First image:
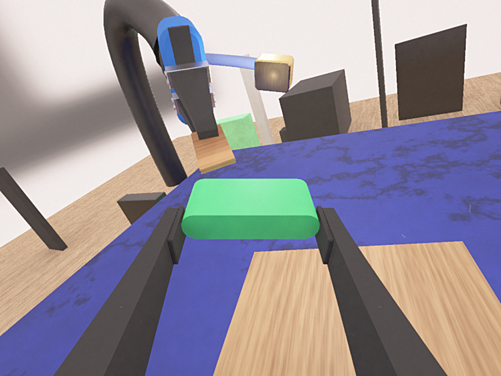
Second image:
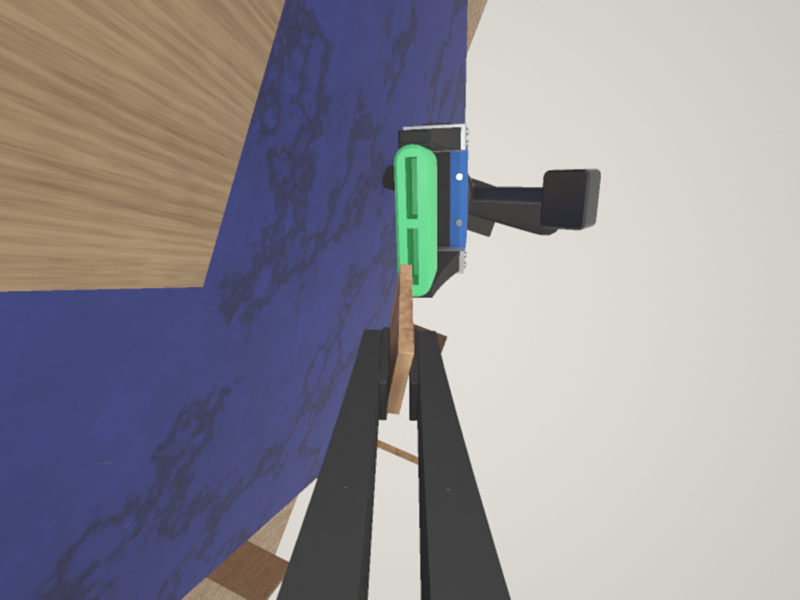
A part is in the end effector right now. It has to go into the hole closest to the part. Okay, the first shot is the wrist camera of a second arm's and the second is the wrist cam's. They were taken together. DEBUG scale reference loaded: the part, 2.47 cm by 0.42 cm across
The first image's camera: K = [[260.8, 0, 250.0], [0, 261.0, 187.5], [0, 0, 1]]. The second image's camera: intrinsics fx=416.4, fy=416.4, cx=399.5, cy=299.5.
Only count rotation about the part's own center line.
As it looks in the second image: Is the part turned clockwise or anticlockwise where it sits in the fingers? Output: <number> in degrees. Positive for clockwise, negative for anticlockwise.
8

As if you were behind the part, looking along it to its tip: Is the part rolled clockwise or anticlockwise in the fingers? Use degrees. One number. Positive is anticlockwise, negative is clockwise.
-8
